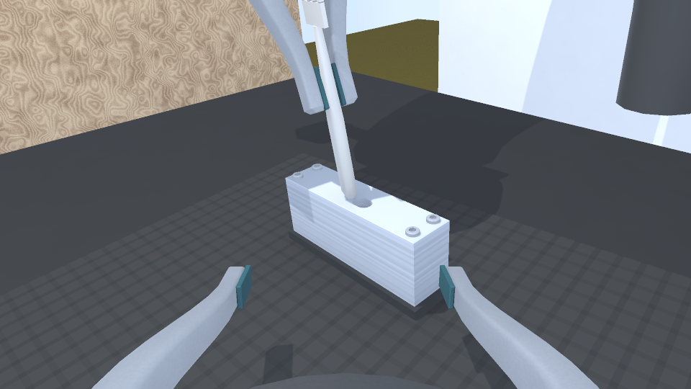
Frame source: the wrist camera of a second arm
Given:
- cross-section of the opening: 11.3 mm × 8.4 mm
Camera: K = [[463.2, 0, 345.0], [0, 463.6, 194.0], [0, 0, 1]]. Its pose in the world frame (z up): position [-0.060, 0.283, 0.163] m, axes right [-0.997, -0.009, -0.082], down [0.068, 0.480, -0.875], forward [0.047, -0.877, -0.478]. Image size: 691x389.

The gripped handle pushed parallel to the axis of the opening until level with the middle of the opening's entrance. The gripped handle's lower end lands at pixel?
[350, 197]
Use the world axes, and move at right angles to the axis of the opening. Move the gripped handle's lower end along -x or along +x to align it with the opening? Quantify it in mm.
6.2 mm -x
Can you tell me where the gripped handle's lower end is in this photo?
[350, 196]
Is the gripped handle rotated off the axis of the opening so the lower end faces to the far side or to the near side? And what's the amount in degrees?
3.4° to the far side
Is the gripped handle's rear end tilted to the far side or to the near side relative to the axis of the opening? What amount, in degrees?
3.4° to the near side
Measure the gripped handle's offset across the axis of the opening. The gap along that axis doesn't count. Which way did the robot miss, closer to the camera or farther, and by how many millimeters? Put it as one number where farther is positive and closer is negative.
+7.2 mm
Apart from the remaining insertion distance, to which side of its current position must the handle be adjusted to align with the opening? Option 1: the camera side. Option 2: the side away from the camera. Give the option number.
1
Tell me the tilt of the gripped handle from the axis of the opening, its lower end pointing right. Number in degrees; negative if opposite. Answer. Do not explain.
5.0
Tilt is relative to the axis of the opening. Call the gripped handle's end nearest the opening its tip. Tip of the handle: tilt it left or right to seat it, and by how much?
Left by 5.0°
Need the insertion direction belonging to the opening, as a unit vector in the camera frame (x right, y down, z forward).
[0.08, 0.87, 0.48]
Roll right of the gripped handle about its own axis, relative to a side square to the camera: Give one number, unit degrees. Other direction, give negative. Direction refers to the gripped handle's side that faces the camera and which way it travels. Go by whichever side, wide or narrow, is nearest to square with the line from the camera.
23.5
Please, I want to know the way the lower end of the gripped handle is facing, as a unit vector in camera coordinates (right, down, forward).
[0.17, 0.83, 0.52]
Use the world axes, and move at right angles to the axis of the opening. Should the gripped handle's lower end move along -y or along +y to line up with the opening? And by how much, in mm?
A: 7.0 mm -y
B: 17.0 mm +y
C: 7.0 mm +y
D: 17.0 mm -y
C
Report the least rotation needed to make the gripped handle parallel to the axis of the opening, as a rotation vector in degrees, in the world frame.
[4, -5, 0]
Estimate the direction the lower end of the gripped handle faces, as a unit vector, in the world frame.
[-0.09, -0.06, -0.99]
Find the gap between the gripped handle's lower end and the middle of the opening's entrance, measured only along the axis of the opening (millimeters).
0.4
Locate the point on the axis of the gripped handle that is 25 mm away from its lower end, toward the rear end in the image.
[342, 155]
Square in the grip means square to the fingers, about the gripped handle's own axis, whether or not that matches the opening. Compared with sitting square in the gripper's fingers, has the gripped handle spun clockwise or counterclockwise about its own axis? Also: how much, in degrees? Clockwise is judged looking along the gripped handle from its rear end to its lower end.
3.0° clockwise
